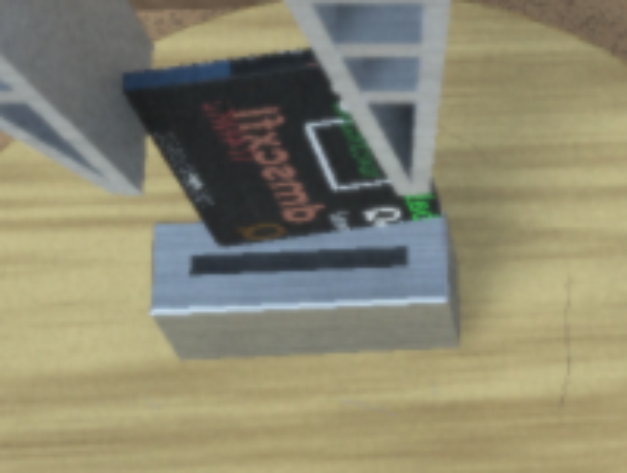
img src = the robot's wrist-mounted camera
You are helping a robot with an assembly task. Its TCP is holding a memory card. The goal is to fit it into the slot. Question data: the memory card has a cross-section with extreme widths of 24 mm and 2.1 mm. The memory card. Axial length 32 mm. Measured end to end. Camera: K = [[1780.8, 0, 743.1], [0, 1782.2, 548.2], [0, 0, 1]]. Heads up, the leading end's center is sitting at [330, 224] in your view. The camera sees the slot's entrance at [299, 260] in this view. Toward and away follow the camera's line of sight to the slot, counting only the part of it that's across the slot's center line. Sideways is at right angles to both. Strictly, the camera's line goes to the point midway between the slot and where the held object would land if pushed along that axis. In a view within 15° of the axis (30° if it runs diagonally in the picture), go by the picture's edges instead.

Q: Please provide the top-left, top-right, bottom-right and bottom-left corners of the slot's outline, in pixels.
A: [190, 255], [408, 246], [408, 266], [189, 275]
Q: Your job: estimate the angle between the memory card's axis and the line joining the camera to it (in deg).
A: 29
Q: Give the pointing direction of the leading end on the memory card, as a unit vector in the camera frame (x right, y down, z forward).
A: [-0.01, 0.28, 0.96]
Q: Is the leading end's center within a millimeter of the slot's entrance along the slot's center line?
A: no
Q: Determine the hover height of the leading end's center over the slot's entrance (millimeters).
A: 10.6
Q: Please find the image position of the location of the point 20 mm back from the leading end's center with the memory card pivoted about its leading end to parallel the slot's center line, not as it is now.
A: [294, 130]
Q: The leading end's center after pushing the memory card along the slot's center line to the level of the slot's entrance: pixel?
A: [346, 267]
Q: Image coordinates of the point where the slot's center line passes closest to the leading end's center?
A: [281, 217]
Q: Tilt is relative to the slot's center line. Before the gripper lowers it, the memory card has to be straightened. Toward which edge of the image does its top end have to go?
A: Right
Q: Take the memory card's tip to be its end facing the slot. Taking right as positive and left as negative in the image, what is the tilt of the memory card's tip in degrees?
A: 2°
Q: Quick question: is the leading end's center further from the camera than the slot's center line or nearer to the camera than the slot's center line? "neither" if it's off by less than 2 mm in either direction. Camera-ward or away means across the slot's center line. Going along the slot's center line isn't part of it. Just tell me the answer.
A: nearer
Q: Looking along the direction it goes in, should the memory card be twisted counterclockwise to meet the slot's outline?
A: No.
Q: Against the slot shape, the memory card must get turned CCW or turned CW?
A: CW
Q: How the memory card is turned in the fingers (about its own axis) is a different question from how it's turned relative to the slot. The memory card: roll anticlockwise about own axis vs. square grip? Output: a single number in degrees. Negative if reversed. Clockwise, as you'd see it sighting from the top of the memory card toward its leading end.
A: 9
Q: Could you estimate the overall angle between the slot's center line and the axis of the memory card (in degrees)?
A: 2
